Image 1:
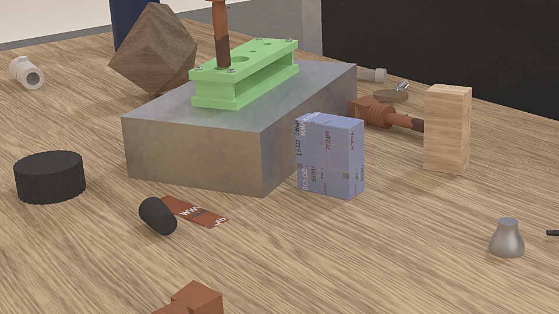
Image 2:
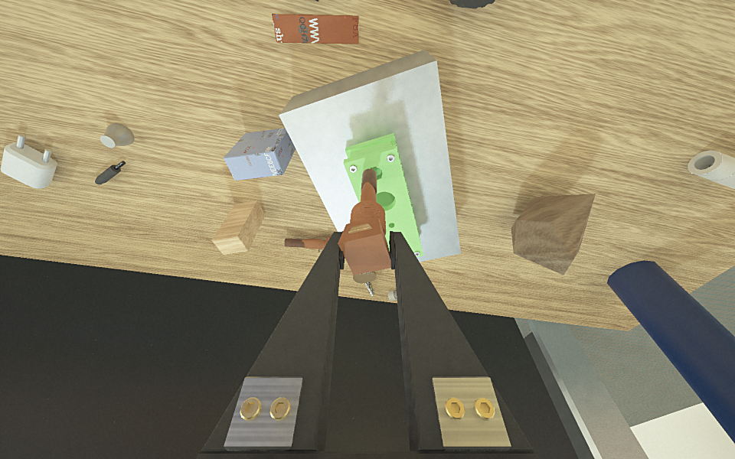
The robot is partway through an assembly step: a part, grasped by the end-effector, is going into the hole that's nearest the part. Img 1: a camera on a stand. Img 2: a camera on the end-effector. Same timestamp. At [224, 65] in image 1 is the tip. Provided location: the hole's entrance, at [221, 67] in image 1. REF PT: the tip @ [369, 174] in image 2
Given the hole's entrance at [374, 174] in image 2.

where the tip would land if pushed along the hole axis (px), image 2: [369, 173]
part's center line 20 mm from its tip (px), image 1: [221, 38]

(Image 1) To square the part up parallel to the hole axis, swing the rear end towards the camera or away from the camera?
away

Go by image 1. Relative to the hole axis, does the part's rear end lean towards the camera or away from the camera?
towards
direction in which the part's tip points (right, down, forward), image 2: [0.02, -0.62, 0.78]

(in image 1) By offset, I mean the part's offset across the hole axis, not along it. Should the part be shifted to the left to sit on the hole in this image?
Yes

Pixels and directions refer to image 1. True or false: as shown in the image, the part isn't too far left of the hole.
True

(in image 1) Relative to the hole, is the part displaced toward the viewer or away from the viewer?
Toward the viewer

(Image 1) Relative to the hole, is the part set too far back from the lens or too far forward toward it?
Too far forward toward the lens, 3.3 mm.
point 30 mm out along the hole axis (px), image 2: [375, 197]
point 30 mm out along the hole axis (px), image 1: [218, 27]
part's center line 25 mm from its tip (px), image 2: [368, 193]
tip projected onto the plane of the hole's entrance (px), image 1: [224, 68]
